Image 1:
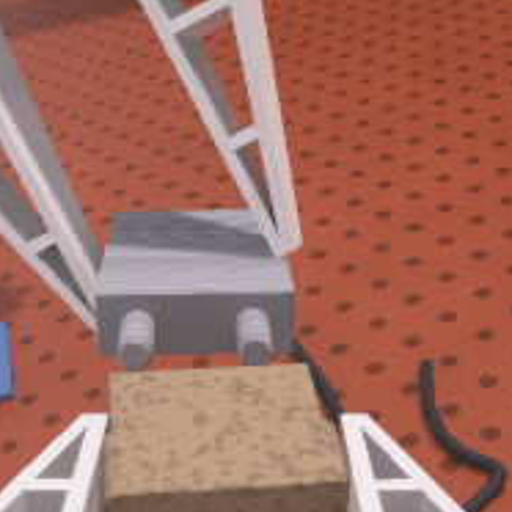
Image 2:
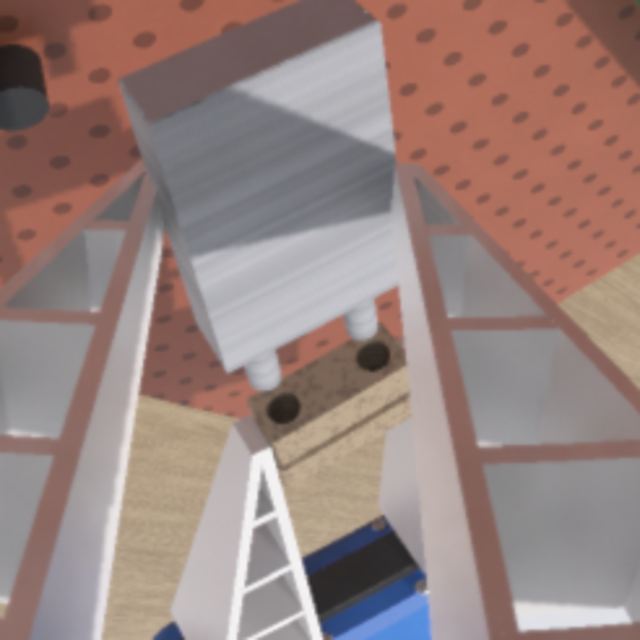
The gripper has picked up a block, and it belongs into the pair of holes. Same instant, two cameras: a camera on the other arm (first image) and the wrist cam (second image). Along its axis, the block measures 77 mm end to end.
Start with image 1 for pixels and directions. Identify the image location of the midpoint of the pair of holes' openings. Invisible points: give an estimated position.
[208, 395]
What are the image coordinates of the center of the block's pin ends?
[195, 355]
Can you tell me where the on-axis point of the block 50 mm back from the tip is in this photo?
[194, 269]
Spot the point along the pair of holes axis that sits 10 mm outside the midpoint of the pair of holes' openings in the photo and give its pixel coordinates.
[203, 361]
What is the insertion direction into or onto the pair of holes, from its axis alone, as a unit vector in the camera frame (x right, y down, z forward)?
[0.11, 0.59, -0.80]
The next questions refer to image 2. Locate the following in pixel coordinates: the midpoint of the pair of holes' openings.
[328, 381]
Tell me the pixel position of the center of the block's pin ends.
[314, 353]
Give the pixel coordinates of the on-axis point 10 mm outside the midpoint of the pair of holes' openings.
[325, 364]
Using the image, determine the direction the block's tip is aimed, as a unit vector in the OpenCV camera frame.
[0.16, 0.77, 0.62]
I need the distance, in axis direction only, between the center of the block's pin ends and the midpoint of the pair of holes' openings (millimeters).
14.2 mm
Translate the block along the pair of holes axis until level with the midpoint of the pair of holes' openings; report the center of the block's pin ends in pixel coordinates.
[319, 378]
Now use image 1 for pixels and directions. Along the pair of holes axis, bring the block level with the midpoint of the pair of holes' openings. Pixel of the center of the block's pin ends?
[202, 403]
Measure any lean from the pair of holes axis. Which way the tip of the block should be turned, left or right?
It should be turned to the right.
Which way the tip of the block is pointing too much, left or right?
It points too much to the left.
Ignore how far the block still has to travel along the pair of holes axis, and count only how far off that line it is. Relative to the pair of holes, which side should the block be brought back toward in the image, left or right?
Right
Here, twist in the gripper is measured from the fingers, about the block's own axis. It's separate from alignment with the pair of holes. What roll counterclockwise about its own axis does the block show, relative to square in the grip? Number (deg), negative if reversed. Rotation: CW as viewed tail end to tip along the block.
+29
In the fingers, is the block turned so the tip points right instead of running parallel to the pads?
yes
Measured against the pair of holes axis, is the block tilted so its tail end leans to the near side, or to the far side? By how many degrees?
far side, 14°
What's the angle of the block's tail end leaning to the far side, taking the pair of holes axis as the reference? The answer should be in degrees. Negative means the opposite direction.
+14
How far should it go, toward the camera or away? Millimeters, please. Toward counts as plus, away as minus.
+1.4 mm
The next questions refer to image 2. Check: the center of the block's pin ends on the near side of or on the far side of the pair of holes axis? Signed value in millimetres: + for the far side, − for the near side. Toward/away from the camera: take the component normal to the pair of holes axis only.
+1.1
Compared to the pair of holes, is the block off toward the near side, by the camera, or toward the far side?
Toward the far side, 1.1 mm.
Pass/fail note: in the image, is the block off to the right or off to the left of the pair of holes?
Off to the left
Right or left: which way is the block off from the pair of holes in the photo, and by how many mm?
Left, 1.6 mm
